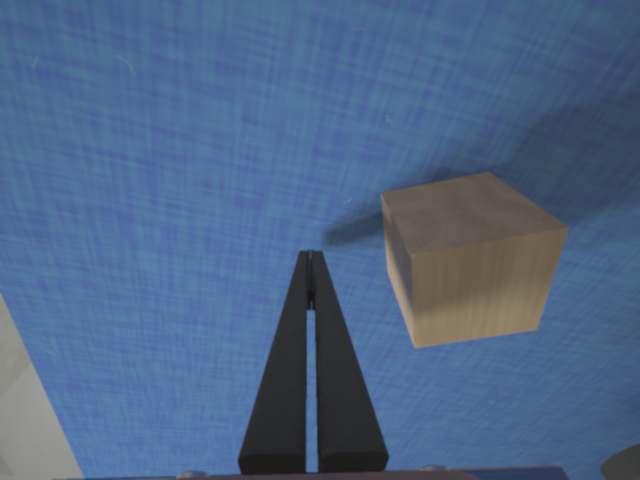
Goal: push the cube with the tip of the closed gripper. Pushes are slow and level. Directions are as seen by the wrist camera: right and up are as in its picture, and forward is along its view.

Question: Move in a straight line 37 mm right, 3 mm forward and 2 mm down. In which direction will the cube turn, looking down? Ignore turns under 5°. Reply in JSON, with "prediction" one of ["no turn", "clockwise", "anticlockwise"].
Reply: {"prediction": "anticlockwise"}
